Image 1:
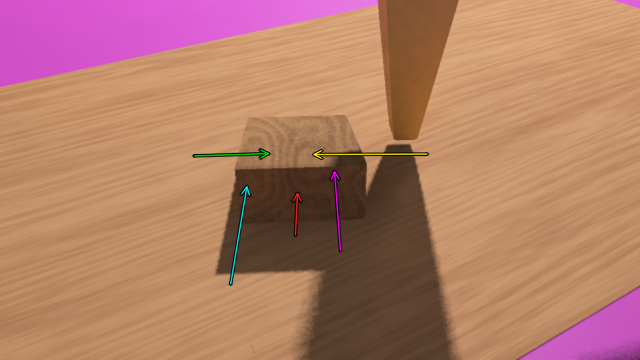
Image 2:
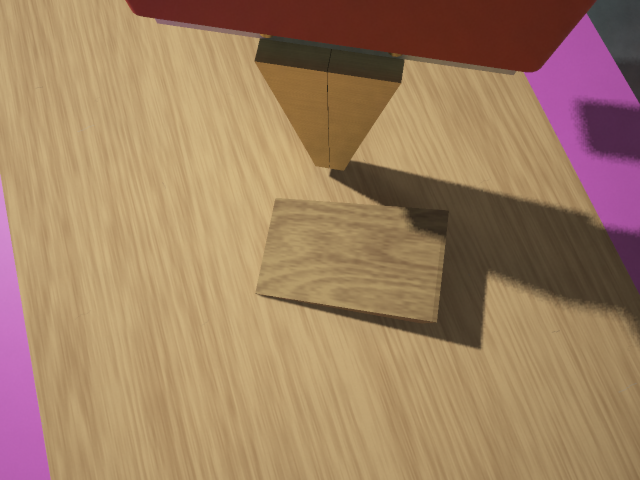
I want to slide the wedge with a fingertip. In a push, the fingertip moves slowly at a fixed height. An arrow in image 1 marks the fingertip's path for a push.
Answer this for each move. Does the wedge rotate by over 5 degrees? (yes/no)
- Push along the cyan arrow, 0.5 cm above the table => yes
